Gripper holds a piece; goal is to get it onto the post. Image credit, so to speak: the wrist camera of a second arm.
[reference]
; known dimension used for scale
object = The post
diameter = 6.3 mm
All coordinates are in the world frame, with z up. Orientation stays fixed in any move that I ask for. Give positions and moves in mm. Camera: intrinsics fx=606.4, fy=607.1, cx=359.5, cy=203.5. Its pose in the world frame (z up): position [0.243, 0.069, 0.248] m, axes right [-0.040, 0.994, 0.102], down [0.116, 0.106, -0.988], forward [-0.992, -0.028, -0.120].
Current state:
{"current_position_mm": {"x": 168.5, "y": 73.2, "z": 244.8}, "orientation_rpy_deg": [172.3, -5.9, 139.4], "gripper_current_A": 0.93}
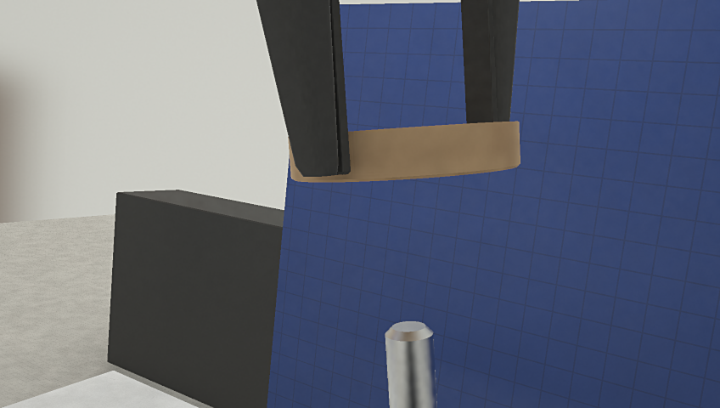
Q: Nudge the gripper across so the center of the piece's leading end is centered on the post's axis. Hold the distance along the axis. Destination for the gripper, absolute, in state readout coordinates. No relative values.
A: {"x": 166.6, "y": 72.7, "z": 244.7}
